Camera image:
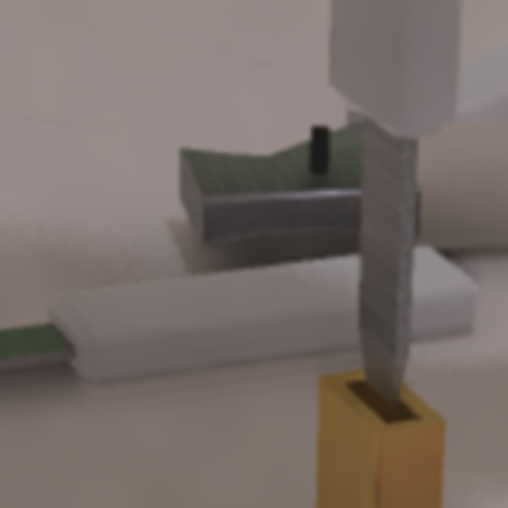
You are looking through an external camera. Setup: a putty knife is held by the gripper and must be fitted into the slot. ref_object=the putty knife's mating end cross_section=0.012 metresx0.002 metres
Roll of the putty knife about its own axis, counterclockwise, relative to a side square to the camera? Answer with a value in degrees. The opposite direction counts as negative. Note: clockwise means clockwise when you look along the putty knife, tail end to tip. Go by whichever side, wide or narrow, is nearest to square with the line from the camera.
+25
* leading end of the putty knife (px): [381, 393]
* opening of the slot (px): [381, 398]
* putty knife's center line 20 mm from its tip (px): [386, 248]
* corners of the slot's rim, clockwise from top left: [342, 380], [375, 375], [421, 418], [387, 423]
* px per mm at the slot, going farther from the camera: 3.0
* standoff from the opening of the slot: 0.7 mm
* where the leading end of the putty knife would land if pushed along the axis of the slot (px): [381, 398]
